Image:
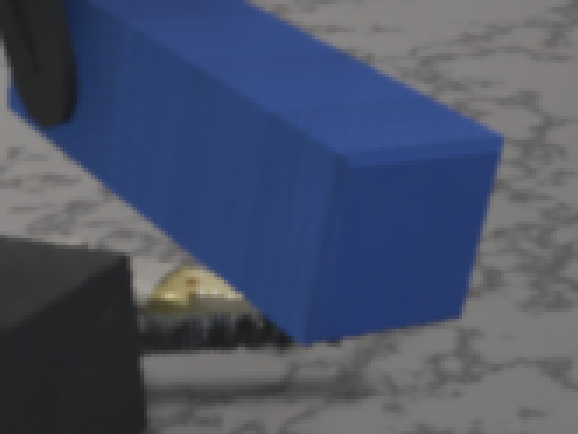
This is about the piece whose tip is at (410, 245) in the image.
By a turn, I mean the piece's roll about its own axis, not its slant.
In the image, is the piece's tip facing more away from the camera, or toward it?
Toward
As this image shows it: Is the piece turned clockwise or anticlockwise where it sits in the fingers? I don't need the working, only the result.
Clockwise
